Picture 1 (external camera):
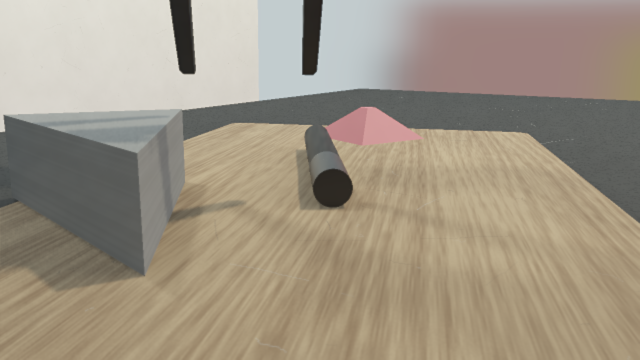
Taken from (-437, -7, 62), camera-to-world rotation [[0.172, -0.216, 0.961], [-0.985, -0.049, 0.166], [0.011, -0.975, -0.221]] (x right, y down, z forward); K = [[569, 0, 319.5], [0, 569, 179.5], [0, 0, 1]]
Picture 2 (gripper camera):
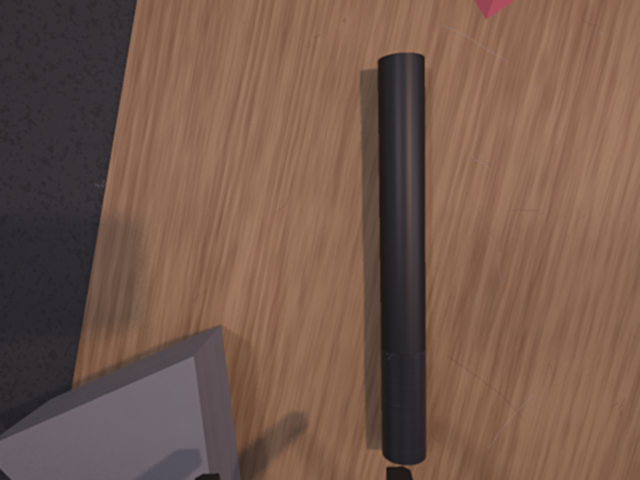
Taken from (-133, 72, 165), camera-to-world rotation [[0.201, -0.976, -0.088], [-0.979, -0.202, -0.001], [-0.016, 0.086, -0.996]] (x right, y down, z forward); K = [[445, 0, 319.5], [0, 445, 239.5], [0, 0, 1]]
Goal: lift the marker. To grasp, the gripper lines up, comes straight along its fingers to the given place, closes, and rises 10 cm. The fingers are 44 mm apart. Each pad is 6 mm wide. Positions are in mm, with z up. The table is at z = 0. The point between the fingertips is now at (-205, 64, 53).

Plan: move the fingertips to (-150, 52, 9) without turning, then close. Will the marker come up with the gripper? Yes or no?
Yes

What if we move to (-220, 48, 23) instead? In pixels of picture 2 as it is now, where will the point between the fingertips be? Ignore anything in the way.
(345, 472)
